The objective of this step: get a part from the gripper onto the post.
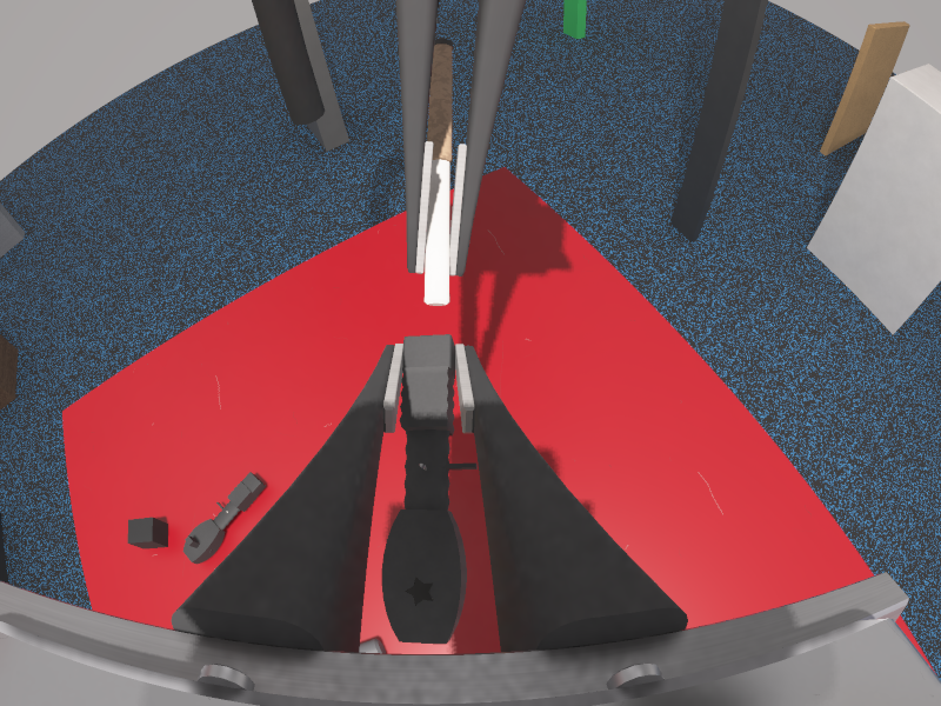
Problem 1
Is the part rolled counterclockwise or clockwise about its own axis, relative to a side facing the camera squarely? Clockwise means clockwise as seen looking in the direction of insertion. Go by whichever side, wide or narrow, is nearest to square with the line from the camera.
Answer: counterclockwise

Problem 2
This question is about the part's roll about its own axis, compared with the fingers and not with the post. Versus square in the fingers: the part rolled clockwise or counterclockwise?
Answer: counterclockwise

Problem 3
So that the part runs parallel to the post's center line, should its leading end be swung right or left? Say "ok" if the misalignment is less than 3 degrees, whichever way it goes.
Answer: ok

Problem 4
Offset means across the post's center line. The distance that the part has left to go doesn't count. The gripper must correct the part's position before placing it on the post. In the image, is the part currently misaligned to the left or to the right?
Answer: To the left

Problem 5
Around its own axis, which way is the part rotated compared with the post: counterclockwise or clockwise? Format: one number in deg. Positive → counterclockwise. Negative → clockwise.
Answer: 11

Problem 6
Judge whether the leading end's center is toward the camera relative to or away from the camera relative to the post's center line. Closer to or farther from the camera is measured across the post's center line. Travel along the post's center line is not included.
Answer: away

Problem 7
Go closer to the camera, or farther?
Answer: Closer.

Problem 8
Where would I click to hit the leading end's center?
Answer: [430, 341]

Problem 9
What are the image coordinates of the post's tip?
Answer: [436, 304]

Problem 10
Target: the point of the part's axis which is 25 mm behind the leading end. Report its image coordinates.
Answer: [427, 431]

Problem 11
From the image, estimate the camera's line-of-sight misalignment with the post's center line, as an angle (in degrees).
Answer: 63

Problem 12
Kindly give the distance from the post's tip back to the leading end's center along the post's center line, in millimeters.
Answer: 9.7

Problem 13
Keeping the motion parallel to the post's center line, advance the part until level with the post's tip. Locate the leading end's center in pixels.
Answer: [430, 309]

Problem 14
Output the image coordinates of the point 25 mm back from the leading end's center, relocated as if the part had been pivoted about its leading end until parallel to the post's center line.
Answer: [429, 431]
